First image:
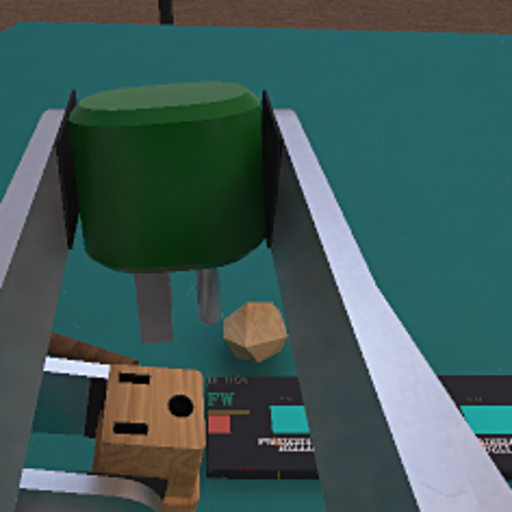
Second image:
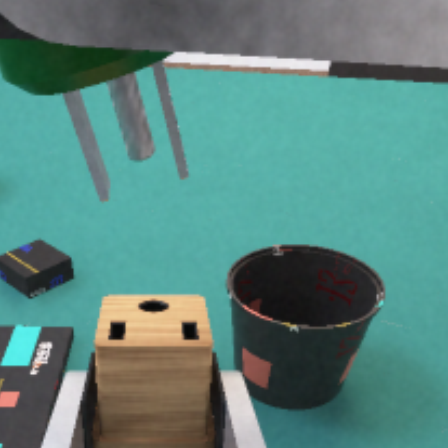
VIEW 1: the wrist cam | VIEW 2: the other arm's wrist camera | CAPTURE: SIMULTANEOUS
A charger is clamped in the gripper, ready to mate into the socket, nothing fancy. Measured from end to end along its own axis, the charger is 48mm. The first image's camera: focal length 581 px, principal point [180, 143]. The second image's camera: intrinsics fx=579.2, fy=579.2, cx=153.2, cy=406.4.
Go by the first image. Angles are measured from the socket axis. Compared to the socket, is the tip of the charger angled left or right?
Right.

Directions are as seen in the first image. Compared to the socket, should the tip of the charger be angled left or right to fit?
Left.

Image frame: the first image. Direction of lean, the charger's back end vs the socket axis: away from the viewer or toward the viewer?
away

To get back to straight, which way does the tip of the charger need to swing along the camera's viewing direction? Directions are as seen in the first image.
Away from the camera
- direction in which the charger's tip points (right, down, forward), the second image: [0.26, 0.69, 0.67]
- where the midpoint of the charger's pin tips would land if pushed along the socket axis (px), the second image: [144, 311]

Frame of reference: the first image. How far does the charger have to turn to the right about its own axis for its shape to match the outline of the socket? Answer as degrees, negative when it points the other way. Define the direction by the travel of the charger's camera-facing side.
0

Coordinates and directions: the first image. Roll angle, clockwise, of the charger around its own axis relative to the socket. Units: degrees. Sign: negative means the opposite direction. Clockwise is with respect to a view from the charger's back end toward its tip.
0

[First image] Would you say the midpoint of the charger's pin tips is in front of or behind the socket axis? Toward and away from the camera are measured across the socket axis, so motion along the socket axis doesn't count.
behind

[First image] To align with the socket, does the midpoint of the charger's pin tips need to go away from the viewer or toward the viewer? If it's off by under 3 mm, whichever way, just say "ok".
ok
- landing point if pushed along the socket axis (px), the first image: [168, 398]
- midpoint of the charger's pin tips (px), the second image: [143, 169]

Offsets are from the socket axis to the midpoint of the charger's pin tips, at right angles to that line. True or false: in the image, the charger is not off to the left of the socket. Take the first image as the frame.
True

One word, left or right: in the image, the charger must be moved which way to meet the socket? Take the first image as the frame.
left
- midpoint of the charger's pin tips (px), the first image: [182, 321]
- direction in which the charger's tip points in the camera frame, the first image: [0.08, 0.96, 0.25]
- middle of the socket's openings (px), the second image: [153, 318]
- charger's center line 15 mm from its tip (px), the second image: [115, 71]
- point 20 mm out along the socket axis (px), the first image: [165, 343]
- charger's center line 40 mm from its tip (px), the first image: [166, 135]
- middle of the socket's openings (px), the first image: [155, 404]
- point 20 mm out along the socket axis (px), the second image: [153, 205]
